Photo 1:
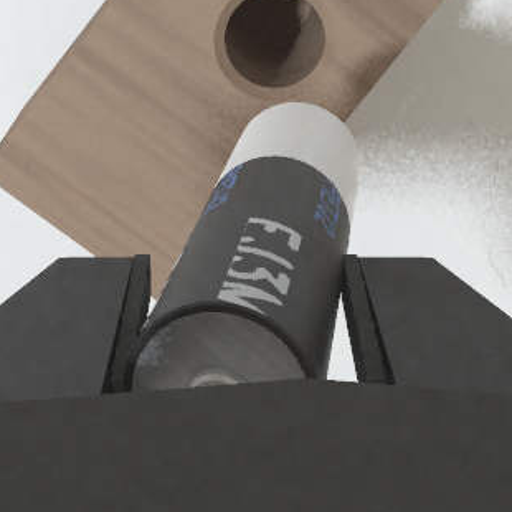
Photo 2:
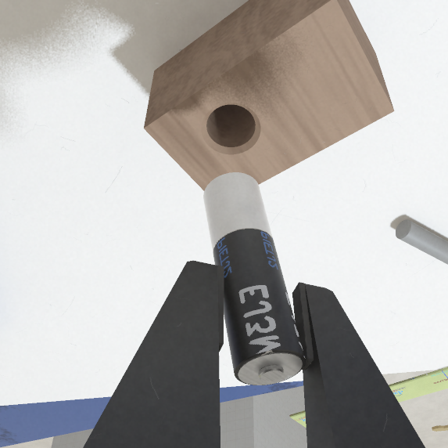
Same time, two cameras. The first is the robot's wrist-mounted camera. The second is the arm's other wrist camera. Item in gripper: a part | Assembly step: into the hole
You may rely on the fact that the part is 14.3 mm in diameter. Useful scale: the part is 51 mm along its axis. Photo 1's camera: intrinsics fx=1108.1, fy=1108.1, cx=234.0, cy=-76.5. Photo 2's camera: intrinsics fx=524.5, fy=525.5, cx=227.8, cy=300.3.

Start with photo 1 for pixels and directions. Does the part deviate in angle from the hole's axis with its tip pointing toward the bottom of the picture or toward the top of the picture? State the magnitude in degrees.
0°

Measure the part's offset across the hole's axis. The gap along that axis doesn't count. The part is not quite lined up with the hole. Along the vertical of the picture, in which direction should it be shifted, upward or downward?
Upward

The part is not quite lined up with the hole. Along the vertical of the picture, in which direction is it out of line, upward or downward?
Downward

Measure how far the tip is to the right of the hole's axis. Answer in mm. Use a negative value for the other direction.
1.4
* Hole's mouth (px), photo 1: (275, 41)
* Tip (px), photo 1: (298, 161)
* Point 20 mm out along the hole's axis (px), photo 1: (281, 77)
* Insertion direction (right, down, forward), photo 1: [0.00, -0.13, 0.99]
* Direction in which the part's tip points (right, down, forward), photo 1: [0.17, -0.13, 0.98]
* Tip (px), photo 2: (231, 193)
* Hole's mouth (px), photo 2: (230, 129)
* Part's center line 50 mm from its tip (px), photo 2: (270, 370)
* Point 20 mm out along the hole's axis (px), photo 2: (230, 172)
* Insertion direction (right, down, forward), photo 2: [0.01, -0.79, 0.61]
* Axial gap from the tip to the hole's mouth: 35.5 mm
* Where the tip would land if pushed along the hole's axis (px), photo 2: (232, 112)
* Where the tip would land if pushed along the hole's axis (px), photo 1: (284, 79)

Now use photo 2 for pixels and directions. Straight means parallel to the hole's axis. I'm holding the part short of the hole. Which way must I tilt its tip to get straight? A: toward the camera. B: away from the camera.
B

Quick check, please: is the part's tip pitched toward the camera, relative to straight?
Yes
